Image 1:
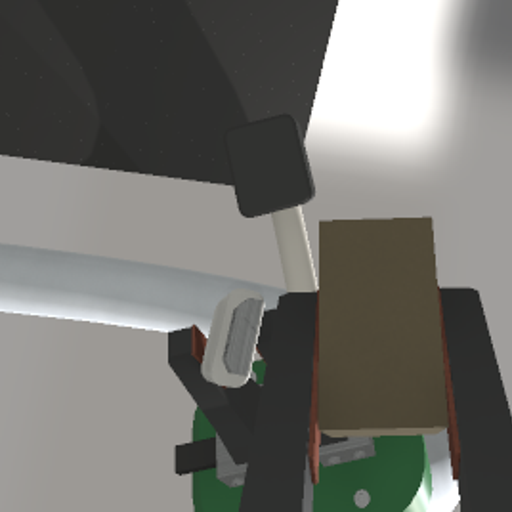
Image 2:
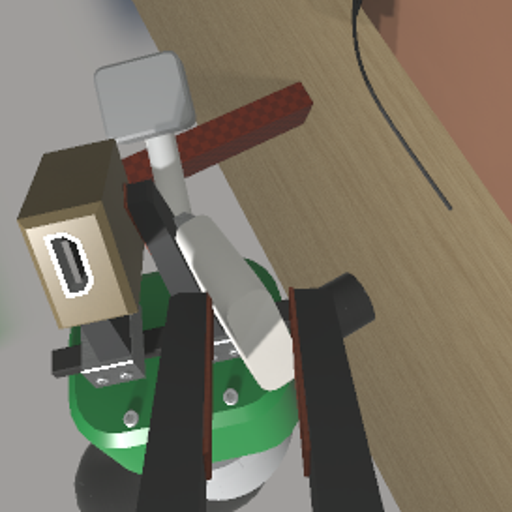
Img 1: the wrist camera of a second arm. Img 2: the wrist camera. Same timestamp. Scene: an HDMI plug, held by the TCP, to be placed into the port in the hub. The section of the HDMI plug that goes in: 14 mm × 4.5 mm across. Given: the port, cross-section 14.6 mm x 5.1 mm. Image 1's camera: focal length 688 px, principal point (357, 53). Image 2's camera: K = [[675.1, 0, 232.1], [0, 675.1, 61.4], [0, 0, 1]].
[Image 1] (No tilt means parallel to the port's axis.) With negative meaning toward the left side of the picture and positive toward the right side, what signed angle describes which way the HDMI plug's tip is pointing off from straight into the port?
+17.5°
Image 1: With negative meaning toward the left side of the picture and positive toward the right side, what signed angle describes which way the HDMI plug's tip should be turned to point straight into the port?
-17.5°
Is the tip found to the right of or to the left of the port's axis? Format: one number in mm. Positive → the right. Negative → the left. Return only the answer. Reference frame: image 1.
-27.4
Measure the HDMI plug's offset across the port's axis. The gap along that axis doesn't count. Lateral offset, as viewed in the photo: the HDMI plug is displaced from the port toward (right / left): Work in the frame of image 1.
Left
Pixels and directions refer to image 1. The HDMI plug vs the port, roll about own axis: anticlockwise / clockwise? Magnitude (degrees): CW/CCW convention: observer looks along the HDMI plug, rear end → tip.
Anticlockwise, 9.9°
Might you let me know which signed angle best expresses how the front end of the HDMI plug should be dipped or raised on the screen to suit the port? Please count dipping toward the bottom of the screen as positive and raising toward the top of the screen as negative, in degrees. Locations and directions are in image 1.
-6.6°
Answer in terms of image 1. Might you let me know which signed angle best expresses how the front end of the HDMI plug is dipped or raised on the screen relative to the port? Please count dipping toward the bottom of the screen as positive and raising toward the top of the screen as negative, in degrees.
+6.6°
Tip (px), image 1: (243, 335)
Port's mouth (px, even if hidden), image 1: (384, 332)
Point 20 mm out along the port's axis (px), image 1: (384, 347)
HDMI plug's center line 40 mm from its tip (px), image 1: (223, 340)
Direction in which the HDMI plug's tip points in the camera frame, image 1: [0.27, -0.39, -0.88]
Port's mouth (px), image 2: (71, 264)
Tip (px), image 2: (195, 239)
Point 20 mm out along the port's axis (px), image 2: (54, 331)
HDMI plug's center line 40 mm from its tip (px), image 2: (265, 340)
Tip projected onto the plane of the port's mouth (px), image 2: (195, 236)
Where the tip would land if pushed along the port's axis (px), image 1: (242, 334)
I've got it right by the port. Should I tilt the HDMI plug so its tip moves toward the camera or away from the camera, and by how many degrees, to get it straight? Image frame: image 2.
Tip toward the camera, 12.9°
